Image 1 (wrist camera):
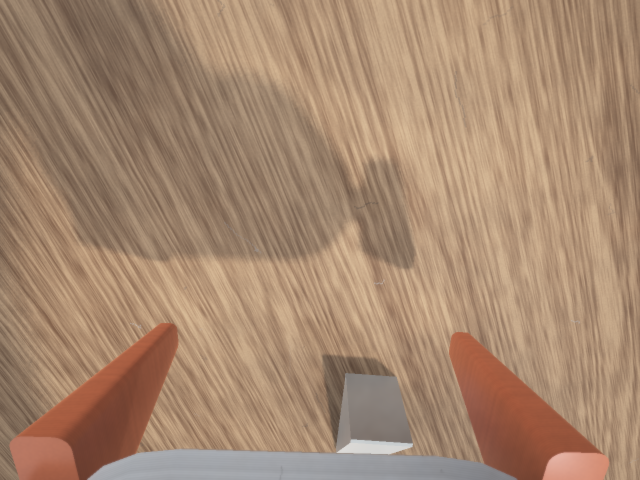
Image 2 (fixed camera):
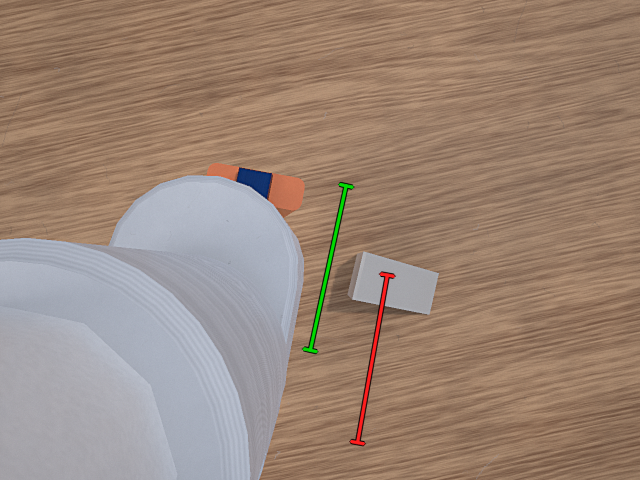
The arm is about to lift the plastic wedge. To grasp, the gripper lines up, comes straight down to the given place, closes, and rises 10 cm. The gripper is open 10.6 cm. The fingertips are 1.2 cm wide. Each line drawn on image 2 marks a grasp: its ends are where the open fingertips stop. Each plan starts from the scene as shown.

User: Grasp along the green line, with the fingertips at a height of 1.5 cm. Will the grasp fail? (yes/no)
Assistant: yes

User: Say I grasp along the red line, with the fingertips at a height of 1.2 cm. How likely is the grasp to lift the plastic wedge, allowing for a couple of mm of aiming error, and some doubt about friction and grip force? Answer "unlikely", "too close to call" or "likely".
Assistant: unlikely
